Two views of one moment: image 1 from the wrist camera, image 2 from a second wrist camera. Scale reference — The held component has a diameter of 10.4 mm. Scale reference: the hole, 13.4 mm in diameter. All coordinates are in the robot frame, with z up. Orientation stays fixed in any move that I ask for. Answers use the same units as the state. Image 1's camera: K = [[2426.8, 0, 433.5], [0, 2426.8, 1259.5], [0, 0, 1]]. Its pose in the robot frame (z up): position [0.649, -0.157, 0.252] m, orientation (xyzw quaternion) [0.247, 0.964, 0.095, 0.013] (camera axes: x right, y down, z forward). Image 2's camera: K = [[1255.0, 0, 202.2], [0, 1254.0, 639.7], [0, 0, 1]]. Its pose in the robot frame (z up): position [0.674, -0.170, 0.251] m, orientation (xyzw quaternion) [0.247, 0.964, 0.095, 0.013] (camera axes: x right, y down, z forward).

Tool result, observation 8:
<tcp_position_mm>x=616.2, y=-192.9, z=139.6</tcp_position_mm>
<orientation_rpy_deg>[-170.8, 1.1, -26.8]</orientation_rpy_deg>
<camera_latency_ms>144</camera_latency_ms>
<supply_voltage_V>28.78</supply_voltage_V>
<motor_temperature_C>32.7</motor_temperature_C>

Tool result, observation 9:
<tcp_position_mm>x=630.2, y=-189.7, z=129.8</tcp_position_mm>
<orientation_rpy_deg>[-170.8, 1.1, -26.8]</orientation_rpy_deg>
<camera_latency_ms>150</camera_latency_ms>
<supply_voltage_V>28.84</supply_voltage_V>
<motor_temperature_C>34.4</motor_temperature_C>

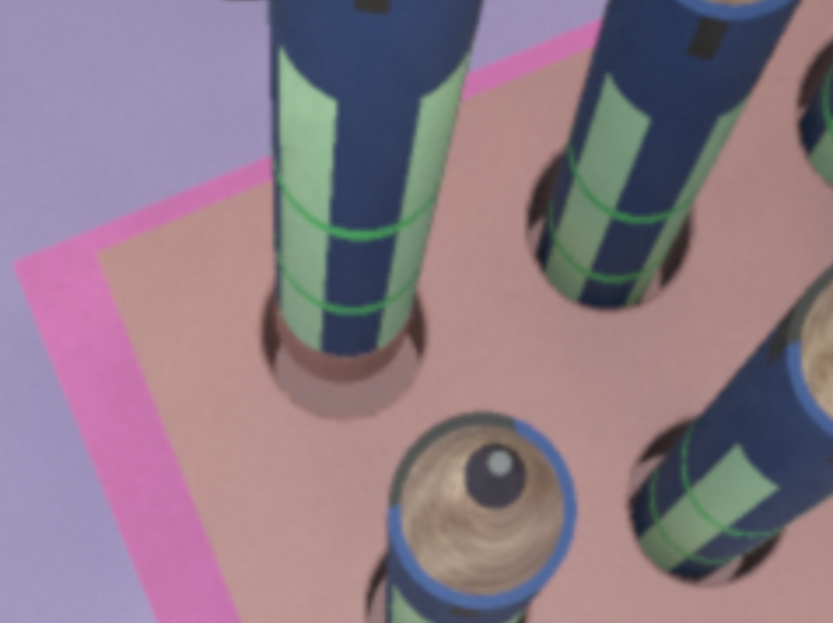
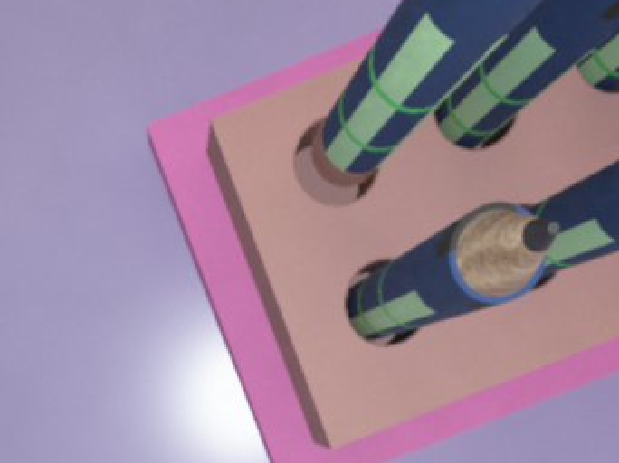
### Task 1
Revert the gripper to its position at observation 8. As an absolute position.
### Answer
x=616.2, y=-192.9, z=139.6
